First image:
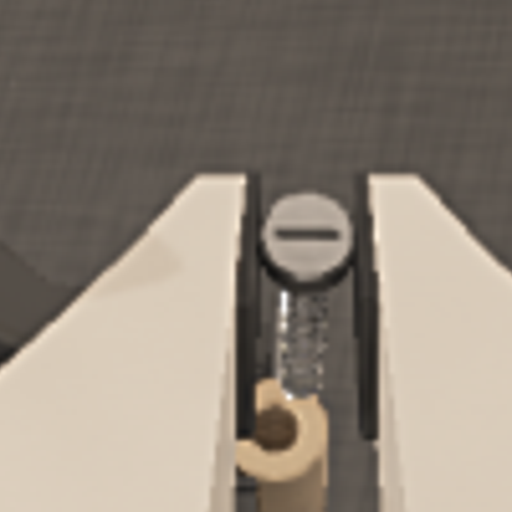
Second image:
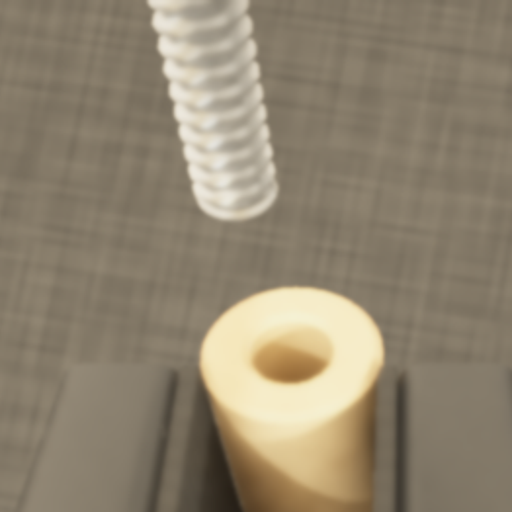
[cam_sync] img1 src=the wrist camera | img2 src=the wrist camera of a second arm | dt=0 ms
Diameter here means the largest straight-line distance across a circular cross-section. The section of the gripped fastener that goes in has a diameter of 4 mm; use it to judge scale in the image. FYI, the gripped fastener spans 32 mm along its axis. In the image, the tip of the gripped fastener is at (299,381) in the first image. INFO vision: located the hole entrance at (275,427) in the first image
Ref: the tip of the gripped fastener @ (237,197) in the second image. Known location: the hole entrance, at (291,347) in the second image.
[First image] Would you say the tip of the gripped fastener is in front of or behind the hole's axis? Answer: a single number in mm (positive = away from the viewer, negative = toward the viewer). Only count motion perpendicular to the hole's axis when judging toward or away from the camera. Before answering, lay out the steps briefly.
The first image: tip at (299,381), hole at (275,427)
The second image: tip at (237,197), hole at (291,347)
Let g be the gap along the axis, d the offset away from the first image's camera, and s the offset to the right in the first image
s ≈ 2.4 mm
In the first image it looks 4.1 mm out along the axis: 0.32 g + 0.95 d - 0.02 s = 4.1
In the second image it looks 7.5 mm out along the axis: 0.7 g + 0.09 d + 0.7 s = 7.5
Solving: g = 8.1 mm, d = 1.6 mm
=> 1.6
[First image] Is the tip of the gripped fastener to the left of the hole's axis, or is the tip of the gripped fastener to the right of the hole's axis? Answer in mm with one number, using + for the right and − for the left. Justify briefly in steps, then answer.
Tip at (299,381), hole at (275,427)
Gap along the axis ≈ 8.0 mm
Pushed straight in, it lands at (299,410)
Its miss has a component of 25.0 px to the right
Scale that way ≈ 10.41 px/mm
Offset = 25.0 / 10.41 = 2.4 mm
=> 2.4
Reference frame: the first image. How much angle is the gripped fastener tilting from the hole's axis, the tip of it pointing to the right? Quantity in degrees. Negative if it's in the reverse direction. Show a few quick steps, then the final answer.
Tip at (299,381)
30 mm back along its center line: (307,246)
If it were straight, that would be at (298,246)
The difference has a component of 9.0 px to the right
At about 12.72 px/mm, that's 9.0 / 12.72 = 0.7 mm
Its tail end leans asin(0.7 / 30) = 1° that way, so its tip points to the left
=> -1
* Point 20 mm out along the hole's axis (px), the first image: (271,351)
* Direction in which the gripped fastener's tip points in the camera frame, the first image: [-0.02, 0.51, 0.86]
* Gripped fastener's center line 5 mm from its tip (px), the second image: (218,99)
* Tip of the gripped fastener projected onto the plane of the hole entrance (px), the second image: (262,318)
